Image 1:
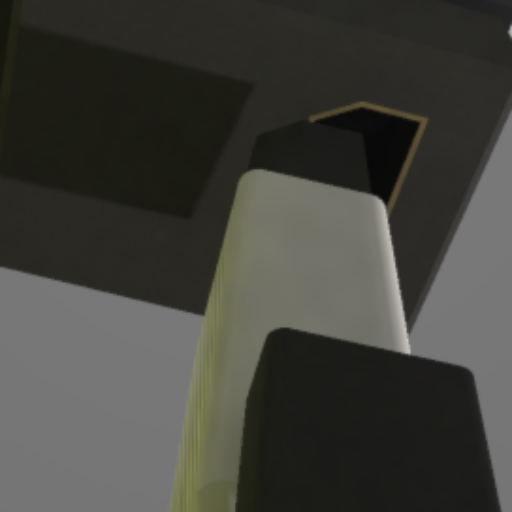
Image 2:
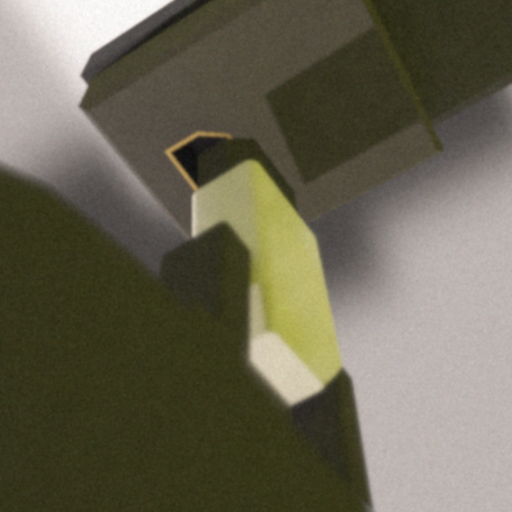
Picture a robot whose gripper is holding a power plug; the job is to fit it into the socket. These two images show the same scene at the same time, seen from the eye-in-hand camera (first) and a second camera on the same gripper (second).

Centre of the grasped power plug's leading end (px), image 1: x=289, y=201
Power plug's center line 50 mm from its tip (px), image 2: x=270, y=346
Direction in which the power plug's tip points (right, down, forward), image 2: [-0.12, -0.66, 0.74]
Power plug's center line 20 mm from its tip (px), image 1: x=286, y=314
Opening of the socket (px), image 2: x=223, y=179
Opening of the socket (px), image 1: x=344, y=183
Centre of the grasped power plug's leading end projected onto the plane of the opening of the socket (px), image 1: x=291, y=168
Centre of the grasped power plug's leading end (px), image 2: x=251, y=179
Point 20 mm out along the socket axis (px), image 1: x=350, y=295
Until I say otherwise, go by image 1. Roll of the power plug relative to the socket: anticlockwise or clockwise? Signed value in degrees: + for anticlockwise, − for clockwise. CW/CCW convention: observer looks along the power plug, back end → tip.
+2
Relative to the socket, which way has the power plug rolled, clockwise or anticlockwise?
Anticlockwise
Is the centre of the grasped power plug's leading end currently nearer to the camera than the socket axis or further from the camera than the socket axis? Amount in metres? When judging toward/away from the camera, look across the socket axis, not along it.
Nearer, 0.0021 m
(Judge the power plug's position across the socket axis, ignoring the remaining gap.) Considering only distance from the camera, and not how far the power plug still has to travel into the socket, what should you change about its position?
Move it farther from the camera
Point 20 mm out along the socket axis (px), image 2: x=221, y=226
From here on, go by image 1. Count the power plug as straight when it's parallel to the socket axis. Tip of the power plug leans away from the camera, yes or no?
Yes
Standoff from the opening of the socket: 0.0069 m
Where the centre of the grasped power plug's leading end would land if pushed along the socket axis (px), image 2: x=251, y=164
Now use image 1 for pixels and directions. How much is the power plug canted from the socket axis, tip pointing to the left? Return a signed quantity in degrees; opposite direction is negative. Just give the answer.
+1
